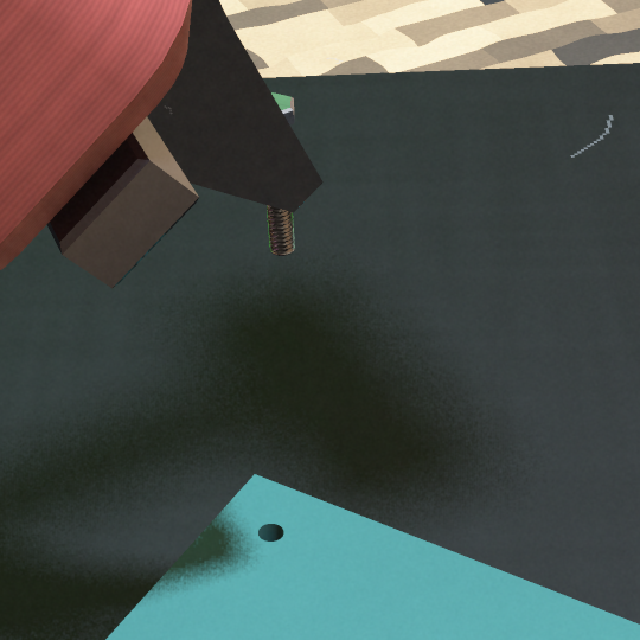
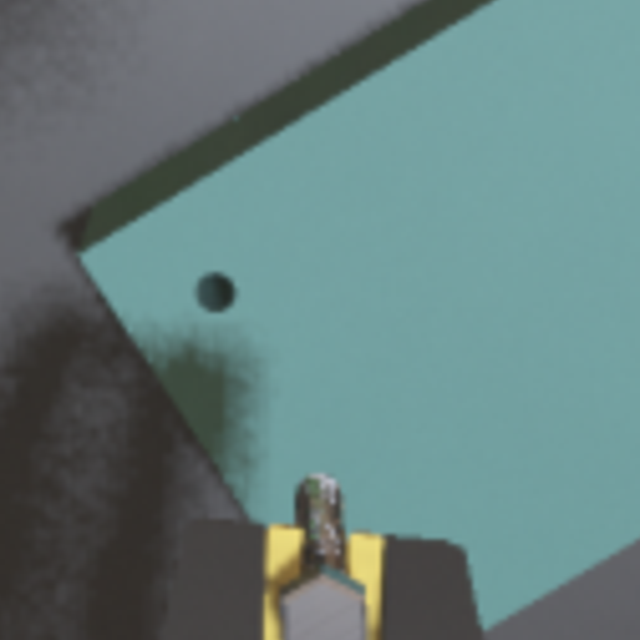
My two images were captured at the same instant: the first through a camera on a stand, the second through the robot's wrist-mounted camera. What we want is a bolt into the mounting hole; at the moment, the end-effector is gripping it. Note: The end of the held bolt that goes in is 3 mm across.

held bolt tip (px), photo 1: (282, 249)
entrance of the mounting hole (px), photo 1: (271, 532)
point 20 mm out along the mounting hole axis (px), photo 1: (264, 421)
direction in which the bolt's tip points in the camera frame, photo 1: [0.12, 0.80, 0.59]
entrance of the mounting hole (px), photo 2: (215, 292)
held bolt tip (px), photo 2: (318, 494)
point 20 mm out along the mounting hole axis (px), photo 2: (213, 358)
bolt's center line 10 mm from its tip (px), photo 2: (321, 556)
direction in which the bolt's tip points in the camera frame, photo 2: [0.02, -0.13, 0.99]
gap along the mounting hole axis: 51.2 mm
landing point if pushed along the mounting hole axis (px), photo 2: (295, 288)
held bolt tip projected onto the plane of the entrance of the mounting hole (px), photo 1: (296, 563)
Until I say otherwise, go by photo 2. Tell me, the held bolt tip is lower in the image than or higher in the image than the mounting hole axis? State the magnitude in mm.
0.4 mm higher
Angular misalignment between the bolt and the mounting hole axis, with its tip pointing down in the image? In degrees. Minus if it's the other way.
-1
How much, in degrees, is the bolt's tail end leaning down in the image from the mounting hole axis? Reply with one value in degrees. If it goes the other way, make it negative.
1
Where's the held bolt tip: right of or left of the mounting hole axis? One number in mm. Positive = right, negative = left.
6.8
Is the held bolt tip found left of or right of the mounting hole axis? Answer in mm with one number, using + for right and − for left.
6.8
